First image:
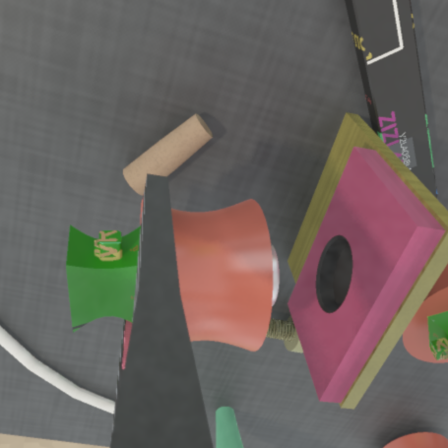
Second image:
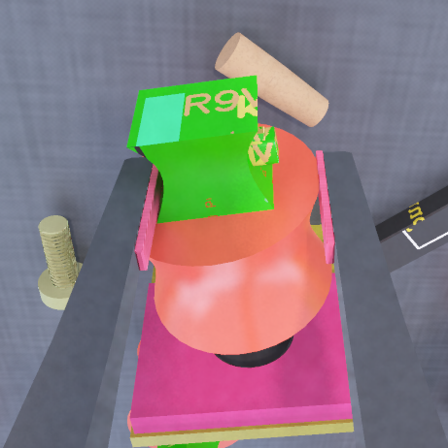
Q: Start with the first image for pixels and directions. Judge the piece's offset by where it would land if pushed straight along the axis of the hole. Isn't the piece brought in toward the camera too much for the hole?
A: Yes
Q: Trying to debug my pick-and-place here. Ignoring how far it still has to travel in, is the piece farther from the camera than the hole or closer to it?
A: Closer
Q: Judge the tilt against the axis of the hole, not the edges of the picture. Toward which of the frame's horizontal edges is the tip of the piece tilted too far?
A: Toward the top edge
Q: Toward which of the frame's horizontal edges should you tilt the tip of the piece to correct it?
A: Toward the bottom edge
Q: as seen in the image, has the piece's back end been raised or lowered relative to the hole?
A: it's been lowered.
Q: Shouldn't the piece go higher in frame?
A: Yes
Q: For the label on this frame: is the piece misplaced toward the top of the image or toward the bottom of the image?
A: Bottom
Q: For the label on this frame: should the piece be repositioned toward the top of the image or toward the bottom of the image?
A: Top
